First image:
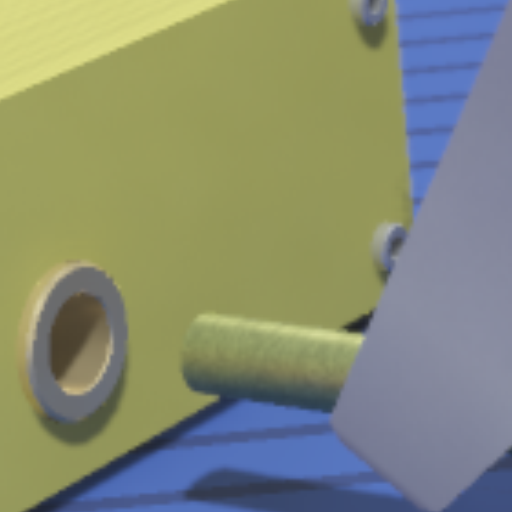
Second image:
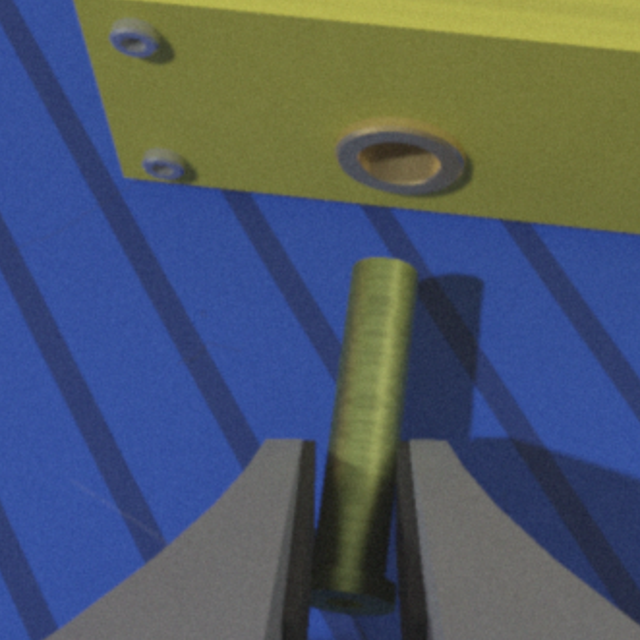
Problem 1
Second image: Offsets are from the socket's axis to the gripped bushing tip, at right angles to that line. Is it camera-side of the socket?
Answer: Yes.
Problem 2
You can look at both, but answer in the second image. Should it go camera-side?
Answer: No.
